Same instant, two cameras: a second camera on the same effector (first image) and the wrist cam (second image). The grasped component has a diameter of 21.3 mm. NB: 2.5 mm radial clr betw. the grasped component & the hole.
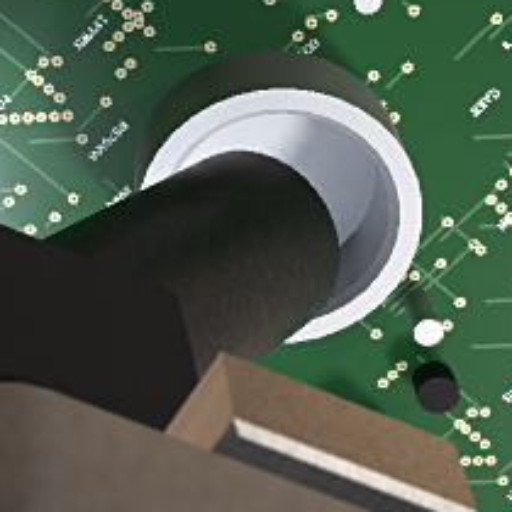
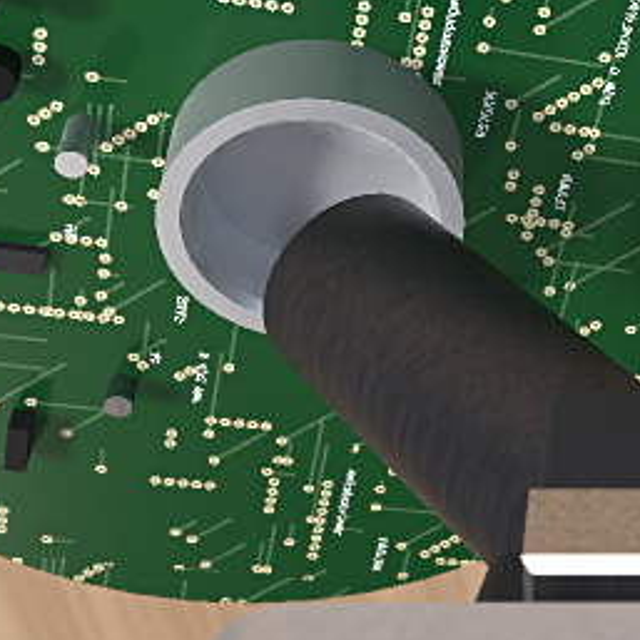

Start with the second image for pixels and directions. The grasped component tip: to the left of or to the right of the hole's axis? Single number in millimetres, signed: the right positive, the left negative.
+5.1
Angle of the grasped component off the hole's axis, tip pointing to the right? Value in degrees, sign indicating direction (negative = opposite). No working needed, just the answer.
-30
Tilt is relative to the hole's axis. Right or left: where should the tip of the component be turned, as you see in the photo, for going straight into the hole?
right
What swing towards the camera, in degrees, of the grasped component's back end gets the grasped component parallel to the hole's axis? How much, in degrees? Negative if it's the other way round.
-12
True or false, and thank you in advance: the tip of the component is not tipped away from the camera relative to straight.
False
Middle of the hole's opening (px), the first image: (278, 219)
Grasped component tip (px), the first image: (250, 243)
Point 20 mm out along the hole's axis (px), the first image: (299, 306)
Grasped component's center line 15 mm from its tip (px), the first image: (190, 280)
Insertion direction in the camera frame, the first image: [0.05, -0.31, 0.95]
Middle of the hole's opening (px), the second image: (311, 224)
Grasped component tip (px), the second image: (354, 285)
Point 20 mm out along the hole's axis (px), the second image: (300, 345)
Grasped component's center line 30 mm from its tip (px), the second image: (510, 424)
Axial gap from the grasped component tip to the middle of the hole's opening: 10.7 mm
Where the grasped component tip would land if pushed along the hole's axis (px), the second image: (358, 223)
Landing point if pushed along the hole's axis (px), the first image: (241, 199)
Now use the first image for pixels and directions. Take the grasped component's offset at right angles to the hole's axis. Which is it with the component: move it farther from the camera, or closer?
Move it farther from the camera, 3.5 mm.
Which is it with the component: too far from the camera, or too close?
Too close to the camera, 3.5 mm.
